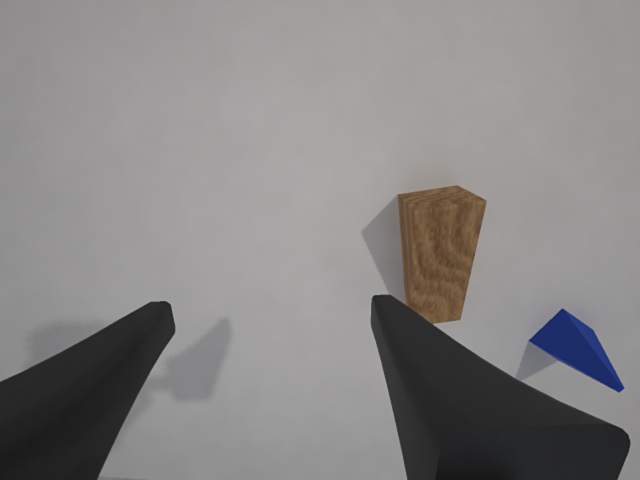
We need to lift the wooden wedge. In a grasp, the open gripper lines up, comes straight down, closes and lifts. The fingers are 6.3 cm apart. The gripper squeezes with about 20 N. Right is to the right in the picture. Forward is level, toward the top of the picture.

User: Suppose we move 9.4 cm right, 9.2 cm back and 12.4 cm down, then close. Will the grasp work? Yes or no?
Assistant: No

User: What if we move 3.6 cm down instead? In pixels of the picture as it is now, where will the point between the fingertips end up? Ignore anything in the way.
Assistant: (281, 266)

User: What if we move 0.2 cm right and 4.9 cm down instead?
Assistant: (288, 253)

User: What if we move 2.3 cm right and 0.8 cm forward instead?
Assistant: (345, 291)

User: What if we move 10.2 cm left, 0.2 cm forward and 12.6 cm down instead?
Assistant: (136, 205)
